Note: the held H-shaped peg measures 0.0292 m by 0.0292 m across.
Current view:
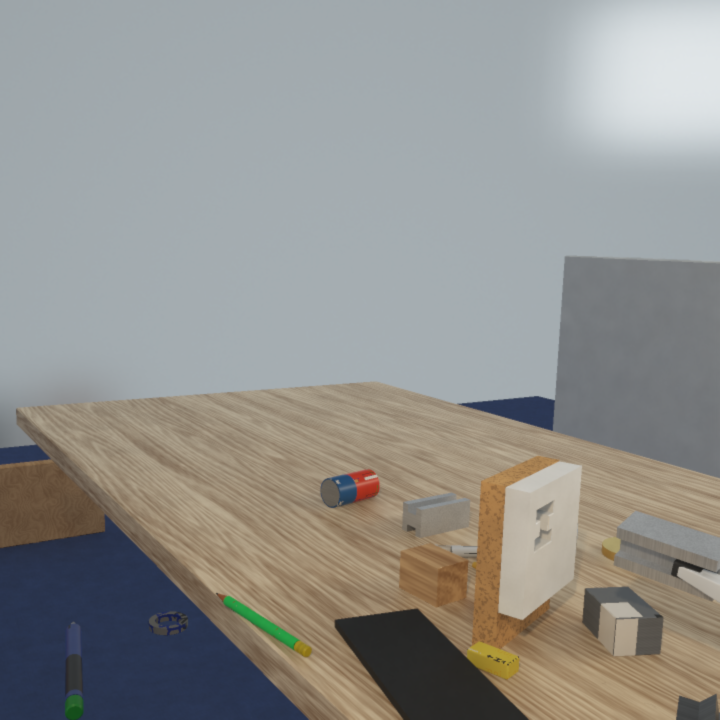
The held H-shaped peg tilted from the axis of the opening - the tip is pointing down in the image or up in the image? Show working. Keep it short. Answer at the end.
Tip at x=624, y=537
50 mm back along its center line: x=698, y=563
If it were straight, that would be at x=701, y=555
The difference has a component of 8.1 px down in the image
At about 1.56 px/mm, that's 8.1 / 1.56 = 5.2 mm
Its tail end leans asin(5.2 / 50) = 6° that way, so its tip points up in the image
Final answer: up

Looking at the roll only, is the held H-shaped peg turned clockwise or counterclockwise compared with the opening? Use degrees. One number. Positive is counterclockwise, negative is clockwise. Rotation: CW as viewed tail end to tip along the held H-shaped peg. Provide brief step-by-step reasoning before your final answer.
Across its tip, its midline runs from x=622, y=556 to x=626, y=518
Matched to the opening, that would run from x=621, y=557 to x=628, y=517
So it's rolled about 10° counterclockwise
Final answer: 10

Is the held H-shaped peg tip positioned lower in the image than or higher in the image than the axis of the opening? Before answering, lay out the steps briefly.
Tip at x=624, y=537, opening at x=544, y=526
Gap along the axis ≈ 56.3 mm
Pushed straight in, it lands at x=547, y=519
Its miss has a component of 6.8 px up in the image
Scale that way ≈ 1.4 px/mm
Offset = 6.8 / 1.4 = 4.9 mm
Final answer: higher
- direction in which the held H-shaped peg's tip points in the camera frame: [-0.76, -0.20, 0.62]
